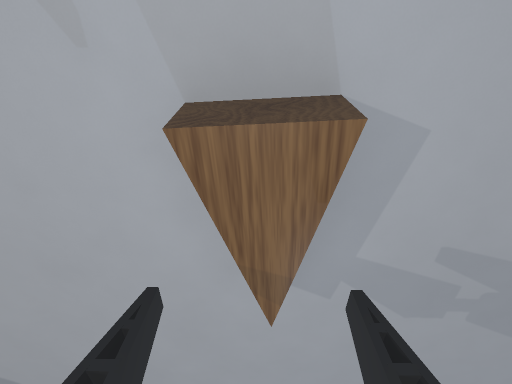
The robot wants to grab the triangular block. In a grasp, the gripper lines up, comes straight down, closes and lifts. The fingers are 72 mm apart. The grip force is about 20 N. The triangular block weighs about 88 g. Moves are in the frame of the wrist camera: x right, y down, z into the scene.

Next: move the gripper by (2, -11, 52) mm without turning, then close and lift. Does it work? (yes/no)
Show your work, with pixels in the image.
Open fingertips: (196, 244) and (322, 246)
Their height above the table: 10 mm
Way in: clear.
The fingers overlap it by 26 mm from their tips.
Width at the pads: 27 mm
Once gripped, the pads press on it about 15° from head-on.
Weight: about 88 g
Center of mass: (266, 193), 40 mm horizontally from the middle of where it's gripped
The pads can hold that.
Answer: yes
